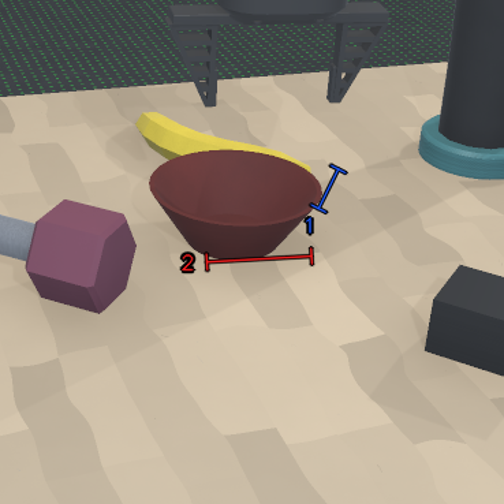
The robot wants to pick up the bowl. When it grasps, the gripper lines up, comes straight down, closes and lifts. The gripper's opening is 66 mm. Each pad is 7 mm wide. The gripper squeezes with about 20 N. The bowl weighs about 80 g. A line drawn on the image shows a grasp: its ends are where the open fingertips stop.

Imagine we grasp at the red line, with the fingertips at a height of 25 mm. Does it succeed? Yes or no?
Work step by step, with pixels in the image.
Open fingertips: (206, 262) and (311, 256)
Way in: clear.
Between the pads: nothing. They close 12 mm to the side of it.
Answer: No
